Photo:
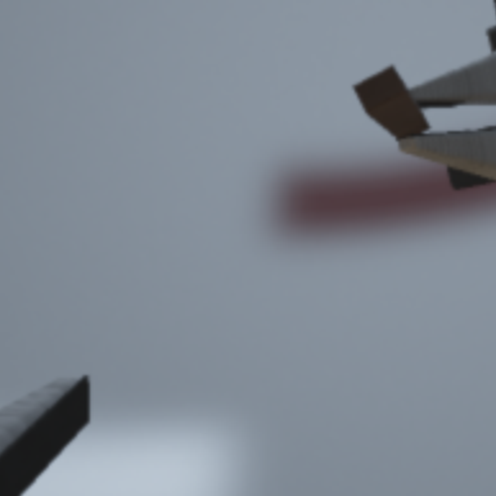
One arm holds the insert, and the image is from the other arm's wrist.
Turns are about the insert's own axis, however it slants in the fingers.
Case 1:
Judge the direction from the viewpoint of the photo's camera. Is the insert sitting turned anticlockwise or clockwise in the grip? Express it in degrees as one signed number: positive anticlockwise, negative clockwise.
17
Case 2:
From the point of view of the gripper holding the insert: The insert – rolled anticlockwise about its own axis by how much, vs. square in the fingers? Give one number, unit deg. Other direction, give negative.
-17
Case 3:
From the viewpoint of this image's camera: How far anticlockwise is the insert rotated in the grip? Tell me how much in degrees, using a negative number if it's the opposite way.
17
